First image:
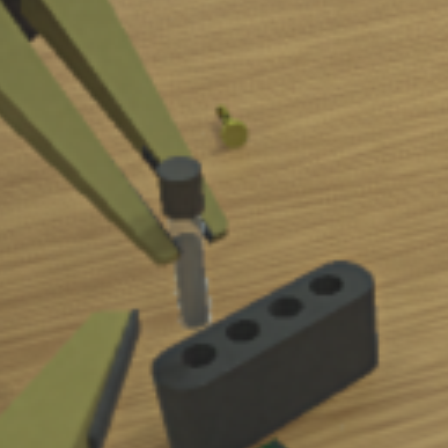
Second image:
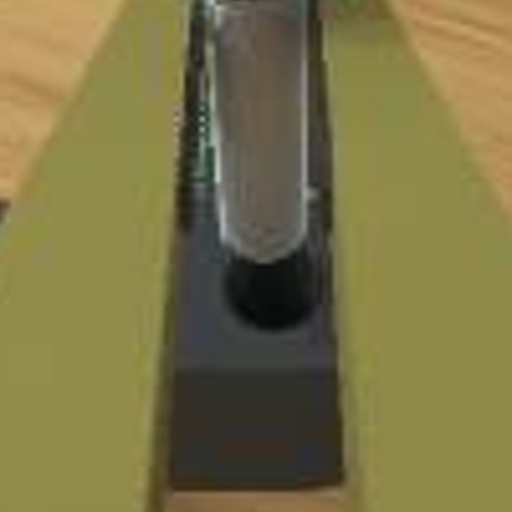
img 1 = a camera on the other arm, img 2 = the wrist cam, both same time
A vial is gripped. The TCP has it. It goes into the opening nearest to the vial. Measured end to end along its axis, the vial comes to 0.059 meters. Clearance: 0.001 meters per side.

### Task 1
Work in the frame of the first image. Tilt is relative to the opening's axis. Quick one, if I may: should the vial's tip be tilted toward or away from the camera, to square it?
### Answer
Toward
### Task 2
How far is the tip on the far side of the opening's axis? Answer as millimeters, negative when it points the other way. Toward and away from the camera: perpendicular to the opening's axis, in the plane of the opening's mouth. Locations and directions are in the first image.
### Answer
0.3
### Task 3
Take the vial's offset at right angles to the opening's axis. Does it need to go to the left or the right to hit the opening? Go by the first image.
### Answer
left
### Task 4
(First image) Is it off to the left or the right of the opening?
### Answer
right
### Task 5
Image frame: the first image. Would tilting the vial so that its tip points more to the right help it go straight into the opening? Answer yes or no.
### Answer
yes
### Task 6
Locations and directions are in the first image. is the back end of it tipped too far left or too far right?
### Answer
right
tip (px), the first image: [195, 321]
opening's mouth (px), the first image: [198, 355]
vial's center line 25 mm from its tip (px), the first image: [189, 260]
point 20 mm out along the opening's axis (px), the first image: [188, 307]
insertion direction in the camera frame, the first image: [0.09, 0.79, 0.61]
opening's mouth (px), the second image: [273, 285]
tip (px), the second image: [263, 227]
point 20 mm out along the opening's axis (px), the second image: [274, 201]
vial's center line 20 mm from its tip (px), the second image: [259, 117]
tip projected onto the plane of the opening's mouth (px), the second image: [263, 283]
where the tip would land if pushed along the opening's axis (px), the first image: [202, 354]
